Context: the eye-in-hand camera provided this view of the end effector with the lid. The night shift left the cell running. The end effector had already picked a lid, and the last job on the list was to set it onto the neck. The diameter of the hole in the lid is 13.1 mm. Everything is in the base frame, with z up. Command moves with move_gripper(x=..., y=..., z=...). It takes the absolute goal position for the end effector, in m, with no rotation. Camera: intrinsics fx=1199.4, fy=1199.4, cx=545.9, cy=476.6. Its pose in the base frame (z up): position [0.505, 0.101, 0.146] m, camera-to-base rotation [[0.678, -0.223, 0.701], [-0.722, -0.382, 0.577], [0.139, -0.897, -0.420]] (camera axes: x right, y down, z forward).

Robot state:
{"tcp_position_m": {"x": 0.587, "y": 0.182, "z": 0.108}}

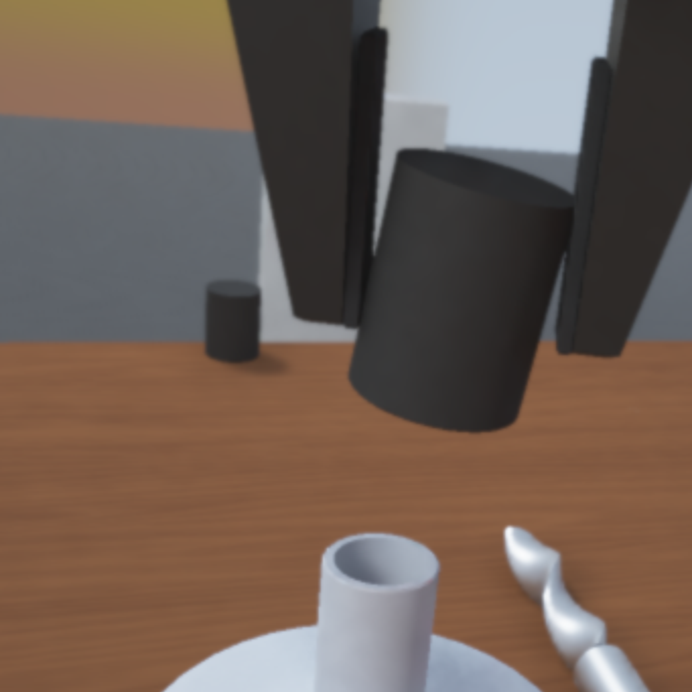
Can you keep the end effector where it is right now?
move_gripper(x=0.587, y=0.182, z=0.108)
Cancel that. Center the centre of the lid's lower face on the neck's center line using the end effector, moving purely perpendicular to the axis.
move_gripper(x=0.582, y=0.182, z=0.108)
